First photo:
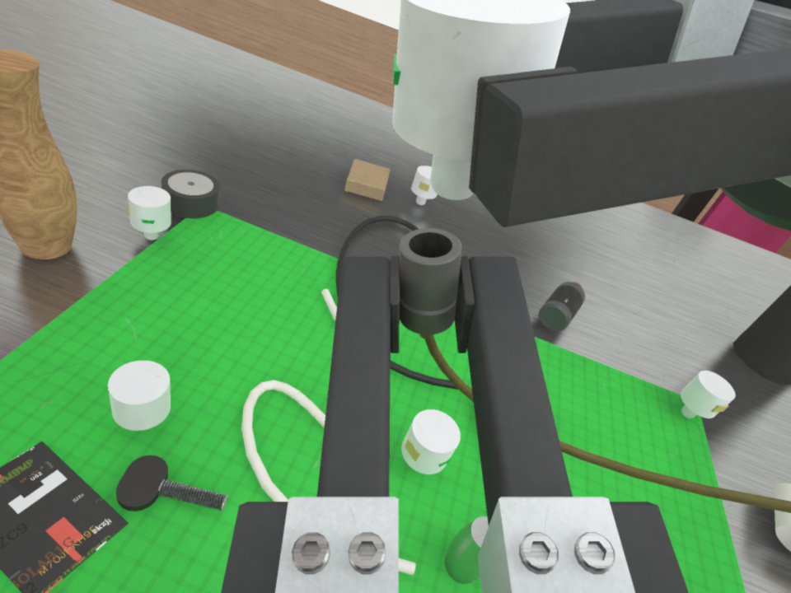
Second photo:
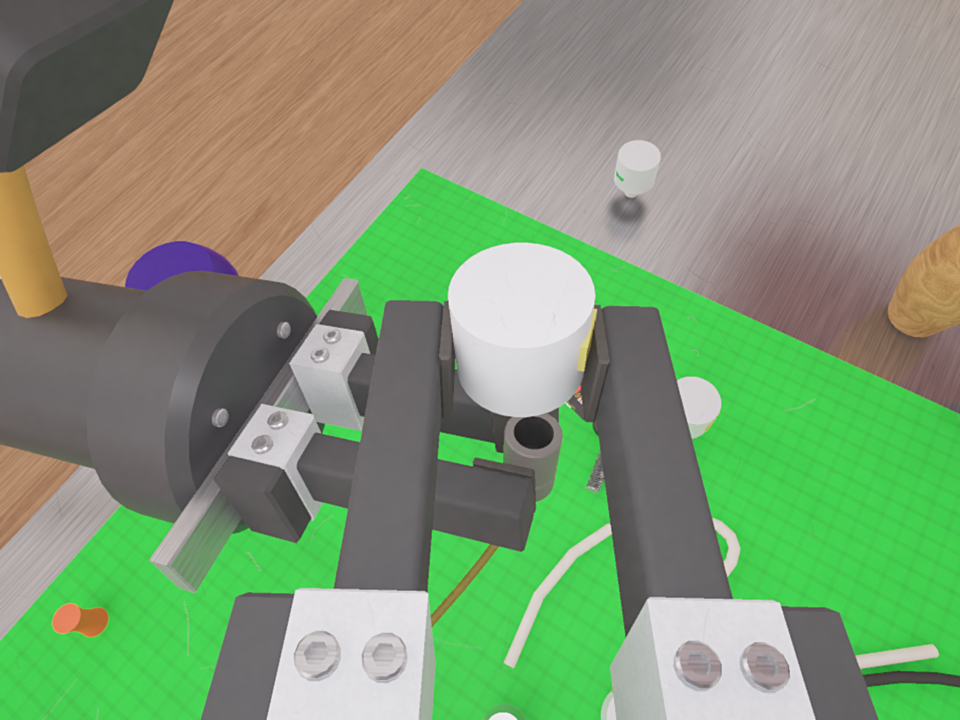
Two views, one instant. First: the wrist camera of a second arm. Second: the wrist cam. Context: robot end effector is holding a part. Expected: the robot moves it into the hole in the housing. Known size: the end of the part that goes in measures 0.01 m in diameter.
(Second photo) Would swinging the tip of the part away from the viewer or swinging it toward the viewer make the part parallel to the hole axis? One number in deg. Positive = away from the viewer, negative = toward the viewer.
-4
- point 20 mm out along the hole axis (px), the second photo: (539, 381)
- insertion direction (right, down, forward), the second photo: [-0.01, 0.66, 0.75]
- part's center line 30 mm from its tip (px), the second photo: (520, 310)
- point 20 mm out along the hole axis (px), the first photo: (434, 166)

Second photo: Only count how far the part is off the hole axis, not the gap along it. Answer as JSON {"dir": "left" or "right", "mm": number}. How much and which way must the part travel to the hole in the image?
{"dir": "right", "mm": 4}

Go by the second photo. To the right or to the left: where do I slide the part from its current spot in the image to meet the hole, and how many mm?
To the right, 4 mm
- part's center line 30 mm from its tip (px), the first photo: (479, 32)
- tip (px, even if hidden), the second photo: (519, 399)
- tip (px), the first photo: (453, 188)

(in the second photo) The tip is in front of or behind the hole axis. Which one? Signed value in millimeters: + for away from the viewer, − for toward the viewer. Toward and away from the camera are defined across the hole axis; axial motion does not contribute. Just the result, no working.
-3

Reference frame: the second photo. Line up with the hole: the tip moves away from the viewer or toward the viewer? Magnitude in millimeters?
away, 3 mm
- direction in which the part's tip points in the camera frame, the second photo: [0.04, 0.62, 0.78]
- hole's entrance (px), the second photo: (533, 432)
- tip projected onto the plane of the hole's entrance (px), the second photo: (516, 440)
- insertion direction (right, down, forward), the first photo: [0.00, 0.75, 0.66]
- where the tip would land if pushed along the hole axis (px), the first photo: (447, 253)
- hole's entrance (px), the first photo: (430, 244)
